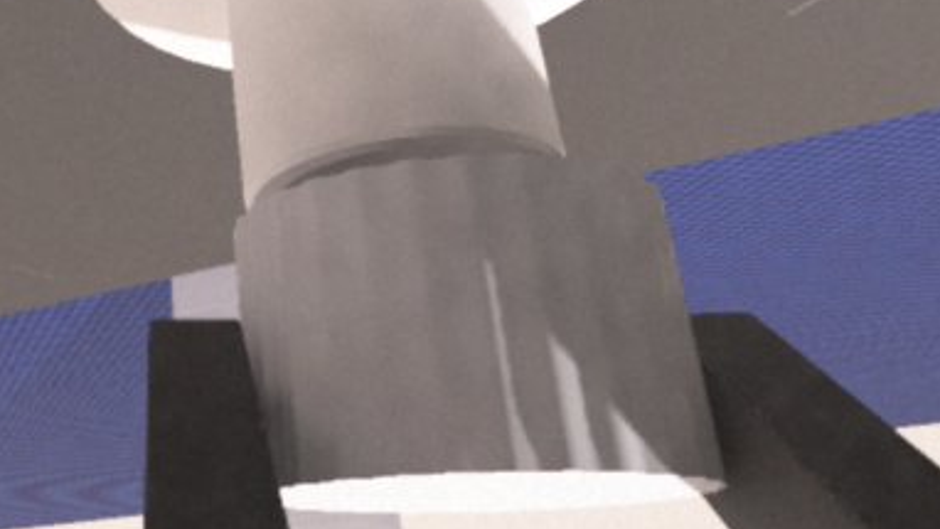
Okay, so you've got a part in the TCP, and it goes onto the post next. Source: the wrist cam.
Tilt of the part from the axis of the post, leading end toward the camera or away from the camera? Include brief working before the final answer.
If it were straight, the part would be seen about 70° from end-on
It's seen about 74° from end-on
Its back end leans 74 - 70 = 4° away from the camera, so its leading end points toward the camera
Answer: Toward
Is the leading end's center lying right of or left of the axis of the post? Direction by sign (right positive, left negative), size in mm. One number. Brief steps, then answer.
Leading end at (439, 221), post at (403, 198)
Gap along the axis ≈ 3.7 mm
Pushed straight on, it lands at (431, 177)
Its miss has a component of 30.8 px right
Scale that way ≈ 12.74 px/mm
Offset = 30.8 / 12.74 = 2.4 mm
Answer: 2.4
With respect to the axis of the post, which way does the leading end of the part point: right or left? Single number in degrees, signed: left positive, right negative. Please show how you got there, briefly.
Leading end at (439, 221)
10 mm back along its center line: (457, 352)
If it were straight, that would be at (462, 349)
The difference has a component of 4.4 px left
At about 13.99 px/mm, that's 4.4 / 13.99 = 0.3 mm
Its back end leans asin(0.3 / 10) = 2° that way, so its leading end points right
Answer: -2
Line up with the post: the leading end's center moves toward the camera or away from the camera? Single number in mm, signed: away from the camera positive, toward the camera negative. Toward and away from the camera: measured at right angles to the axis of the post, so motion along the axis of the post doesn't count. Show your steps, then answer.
Leading end at (439, 221), post at (403, 198)
Gap along the axis ≈ 3.7 mm
Pushed straight on, it lands at (431, 177)
Its miss has a component of 17.1 px toward the camera
Scale that way ≈ 4.52 px/mm
Offset = 17.1 / 4.52 = 3.8 mm
Answer: 3.8
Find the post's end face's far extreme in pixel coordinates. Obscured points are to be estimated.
(413, 246)
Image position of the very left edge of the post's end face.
(254, 216)
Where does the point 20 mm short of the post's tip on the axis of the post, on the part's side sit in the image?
(445, 450)
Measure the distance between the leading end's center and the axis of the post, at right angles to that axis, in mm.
4.5 mm
